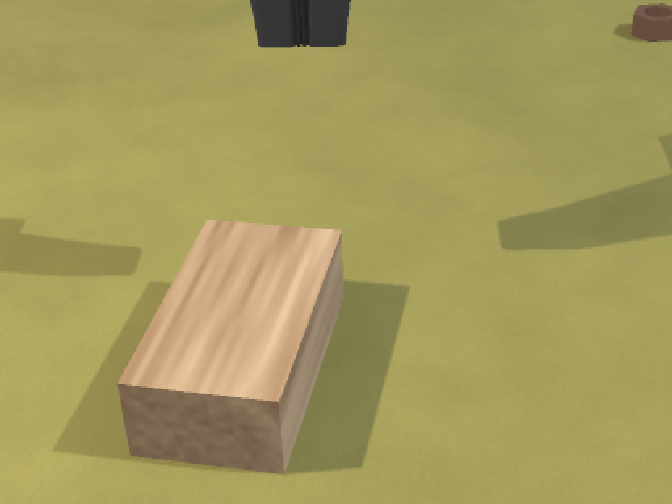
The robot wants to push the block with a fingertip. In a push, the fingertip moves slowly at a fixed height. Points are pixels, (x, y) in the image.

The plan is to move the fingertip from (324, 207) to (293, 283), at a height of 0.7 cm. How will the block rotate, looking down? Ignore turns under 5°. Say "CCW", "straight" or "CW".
straight
